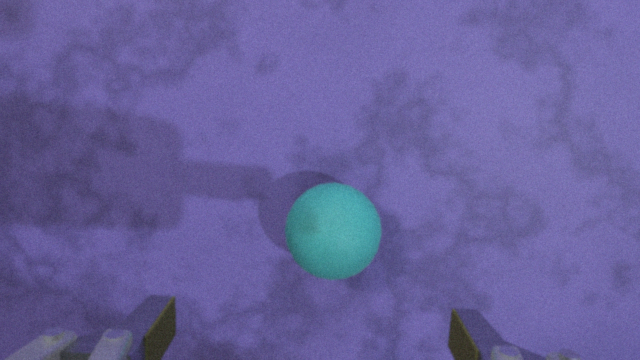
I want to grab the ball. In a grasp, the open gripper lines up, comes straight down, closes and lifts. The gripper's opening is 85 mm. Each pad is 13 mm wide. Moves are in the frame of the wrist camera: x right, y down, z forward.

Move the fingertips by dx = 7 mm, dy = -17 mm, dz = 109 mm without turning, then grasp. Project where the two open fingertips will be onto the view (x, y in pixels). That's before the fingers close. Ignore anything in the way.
(250, 226) and (406, 233)

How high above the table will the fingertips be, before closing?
33 mm

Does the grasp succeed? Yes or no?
Yes
